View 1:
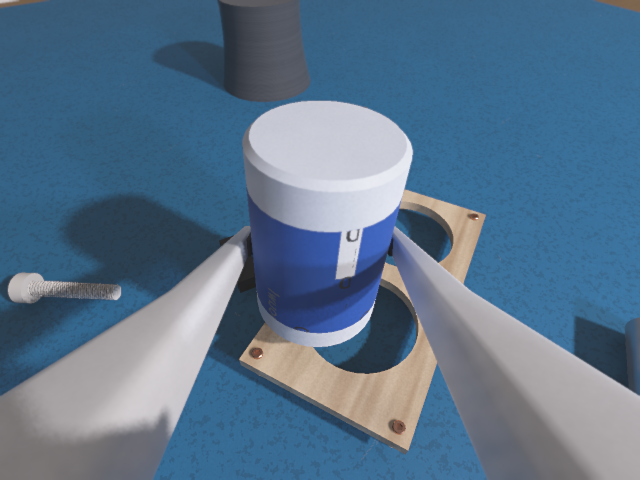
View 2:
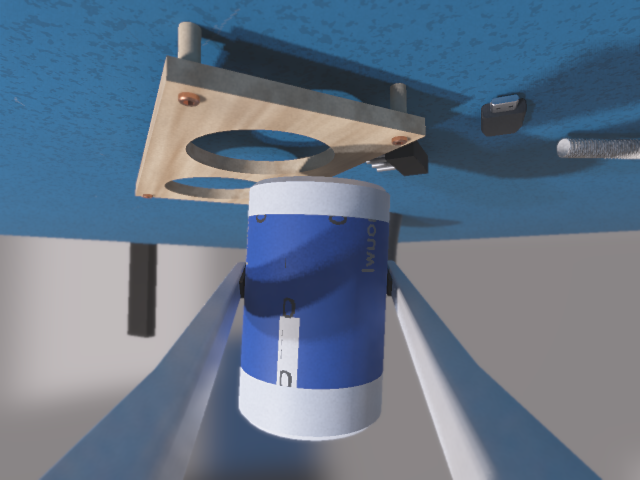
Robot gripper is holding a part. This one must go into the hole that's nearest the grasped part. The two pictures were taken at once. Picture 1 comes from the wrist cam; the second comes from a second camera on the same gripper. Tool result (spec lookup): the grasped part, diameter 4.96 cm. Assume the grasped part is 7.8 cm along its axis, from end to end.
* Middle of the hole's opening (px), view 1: (361, 318)
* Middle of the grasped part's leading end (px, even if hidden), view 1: (315, 298)
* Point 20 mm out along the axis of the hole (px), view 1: (364, 292)
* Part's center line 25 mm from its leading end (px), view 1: (318, 258)
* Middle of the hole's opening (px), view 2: (262, 156)
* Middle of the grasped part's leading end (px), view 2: (320, 188)
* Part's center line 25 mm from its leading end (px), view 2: (317, 258)
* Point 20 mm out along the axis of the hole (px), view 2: (262, 212)
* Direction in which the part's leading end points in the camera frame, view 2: [0.05, -1.00, 0.03]
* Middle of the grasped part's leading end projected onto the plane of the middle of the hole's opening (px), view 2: (319, 158)
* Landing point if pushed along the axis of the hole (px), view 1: (315, 311)

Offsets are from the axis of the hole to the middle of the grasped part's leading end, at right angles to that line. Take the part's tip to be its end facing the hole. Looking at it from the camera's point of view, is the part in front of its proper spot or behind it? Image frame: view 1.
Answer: behind

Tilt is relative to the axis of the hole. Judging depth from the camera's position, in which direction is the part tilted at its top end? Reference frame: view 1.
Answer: Away from the camera's position

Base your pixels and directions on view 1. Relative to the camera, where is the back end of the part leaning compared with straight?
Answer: Away from the camera

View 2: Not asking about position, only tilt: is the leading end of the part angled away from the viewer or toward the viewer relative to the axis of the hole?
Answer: Toward

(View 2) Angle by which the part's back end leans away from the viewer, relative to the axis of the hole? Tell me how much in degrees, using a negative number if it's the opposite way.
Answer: 3.2
